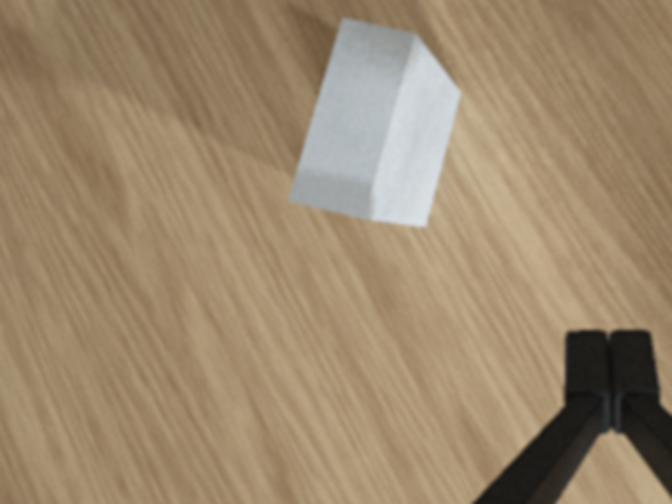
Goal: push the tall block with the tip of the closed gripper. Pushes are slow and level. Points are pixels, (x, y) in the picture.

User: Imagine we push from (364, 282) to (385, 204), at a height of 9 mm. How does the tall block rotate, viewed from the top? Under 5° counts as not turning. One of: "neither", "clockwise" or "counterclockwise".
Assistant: neither
